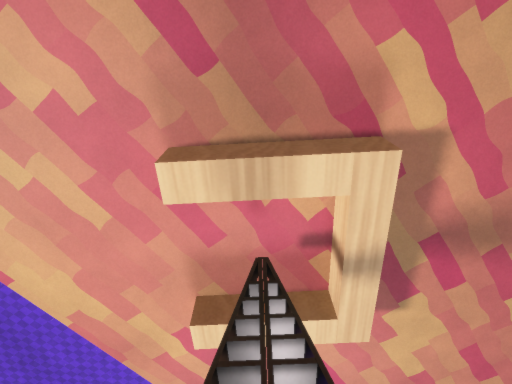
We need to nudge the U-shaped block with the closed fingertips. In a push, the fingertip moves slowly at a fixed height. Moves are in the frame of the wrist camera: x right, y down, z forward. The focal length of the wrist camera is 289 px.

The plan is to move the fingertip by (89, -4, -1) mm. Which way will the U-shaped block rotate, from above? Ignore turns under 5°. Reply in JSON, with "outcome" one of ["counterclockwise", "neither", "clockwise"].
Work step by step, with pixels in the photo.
The push goes from (262, 263) to (430, 255).
In the photo, it goes mostly right.
The center of mass is at (299, 252). Projected to the push's height, it's at (301, 260).
The push's line passes through the center of mass.
Pushing right, through the center of mass, slides it with almost no turn.
Answer: {"outcome": "neither"}
